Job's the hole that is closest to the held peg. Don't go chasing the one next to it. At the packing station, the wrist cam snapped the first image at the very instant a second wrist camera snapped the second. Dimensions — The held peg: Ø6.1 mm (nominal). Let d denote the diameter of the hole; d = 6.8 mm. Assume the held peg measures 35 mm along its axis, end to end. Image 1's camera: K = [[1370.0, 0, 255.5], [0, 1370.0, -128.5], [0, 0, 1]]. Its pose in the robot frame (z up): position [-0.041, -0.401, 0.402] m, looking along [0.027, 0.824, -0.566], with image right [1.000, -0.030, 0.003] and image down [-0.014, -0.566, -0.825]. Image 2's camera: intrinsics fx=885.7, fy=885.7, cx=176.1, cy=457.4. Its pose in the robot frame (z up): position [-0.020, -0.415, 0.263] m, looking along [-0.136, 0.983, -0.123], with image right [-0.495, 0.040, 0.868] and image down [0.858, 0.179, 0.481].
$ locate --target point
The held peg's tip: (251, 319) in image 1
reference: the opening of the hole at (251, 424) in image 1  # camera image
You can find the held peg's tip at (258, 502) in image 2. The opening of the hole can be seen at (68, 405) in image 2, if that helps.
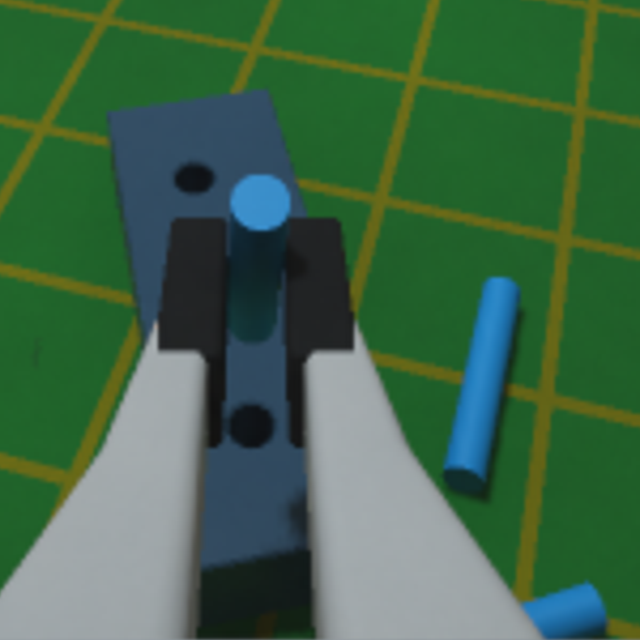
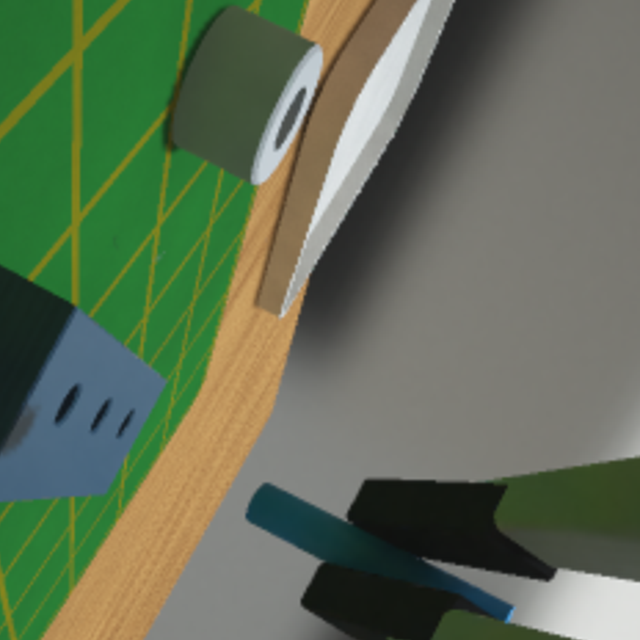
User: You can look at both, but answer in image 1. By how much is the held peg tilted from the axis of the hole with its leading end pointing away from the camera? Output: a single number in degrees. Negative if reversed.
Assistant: 18.5

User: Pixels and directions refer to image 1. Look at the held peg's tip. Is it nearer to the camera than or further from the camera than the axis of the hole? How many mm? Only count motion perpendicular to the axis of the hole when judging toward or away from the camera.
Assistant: Nearer, 7 mm

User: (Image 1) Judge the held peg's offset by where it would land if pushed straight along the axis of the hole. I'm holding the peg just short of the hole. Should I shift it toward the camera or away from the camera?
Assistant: I should shift it away from the camera.

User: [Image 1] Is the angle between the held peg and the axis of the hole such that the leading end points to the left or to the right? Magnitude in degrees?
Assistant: Left, 1.4°
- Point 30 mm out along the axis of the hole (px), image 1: (252, 285)
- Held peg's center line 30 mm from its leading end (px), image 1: (259, 223)
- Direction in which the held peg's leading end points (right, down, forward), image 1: [-0.03, 0.60, 0.80]
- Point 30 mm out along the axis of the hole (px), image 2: (241, 502)
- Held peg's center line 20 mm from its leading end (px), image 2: (388, 569)
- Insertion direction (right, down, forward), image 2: [-0.87, -0.48, 0.12]
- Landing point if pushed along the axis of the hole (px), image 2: (61, 392)
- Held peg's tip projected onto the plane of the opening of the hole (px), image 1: (251, 469)

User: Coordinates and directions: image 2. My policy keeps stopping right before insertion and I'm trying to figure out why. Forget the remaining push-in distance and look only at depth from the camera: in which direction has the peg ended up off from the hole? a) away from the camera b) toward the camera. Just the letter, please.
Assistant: b

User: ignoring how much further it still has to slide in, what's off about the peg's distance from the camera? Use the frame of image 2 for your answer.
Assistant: it's too close
